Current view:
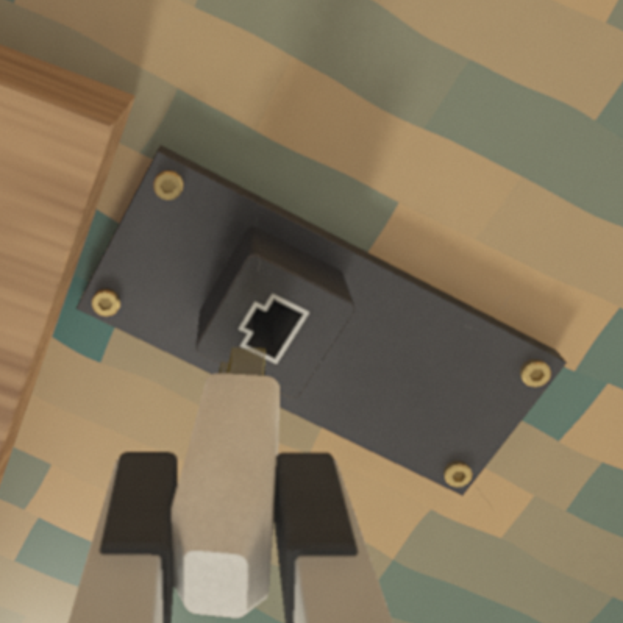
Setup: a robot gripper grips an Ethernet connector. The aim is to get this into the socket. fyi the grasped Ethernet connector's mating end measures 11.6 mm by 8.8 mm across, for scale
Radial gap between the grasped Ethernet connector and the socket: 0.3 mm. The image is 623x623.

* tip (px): x=248, y=373
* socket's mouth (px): x=274, y=329
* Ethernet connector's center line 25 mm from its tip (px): x=237, y=444
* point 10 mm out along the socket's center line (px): x=277, y=353
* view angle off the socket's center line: 27 degrees
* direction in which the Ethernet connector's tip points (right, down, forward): [0.13, -0.26, 0.96]
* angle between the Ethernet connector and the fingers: 7 degrees
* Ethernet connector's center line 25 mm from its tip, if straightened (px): x=250, y=451
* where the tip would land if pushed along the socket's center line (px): x=247, y=353

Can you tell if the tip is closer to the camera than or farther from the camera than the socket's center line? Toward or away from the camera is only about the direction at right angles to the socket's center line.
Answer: farther

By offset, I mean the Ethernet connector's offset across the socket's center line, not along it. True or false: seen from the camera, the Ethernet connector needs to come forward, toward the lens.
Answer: True

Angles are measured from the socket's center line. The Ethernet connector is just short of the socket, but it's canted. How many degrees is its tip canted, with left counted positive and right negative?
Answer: -5°

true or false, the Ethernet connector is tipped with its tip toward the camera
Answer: false

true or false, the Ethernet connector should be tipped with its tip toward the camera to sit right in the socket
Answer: true

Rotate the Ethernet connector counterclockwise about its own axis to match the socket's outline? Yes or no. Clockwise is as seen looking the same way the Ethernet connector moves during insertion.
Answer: no

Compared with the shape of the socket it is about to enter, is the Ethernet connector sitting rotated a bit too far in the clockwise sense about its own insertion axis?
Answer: No
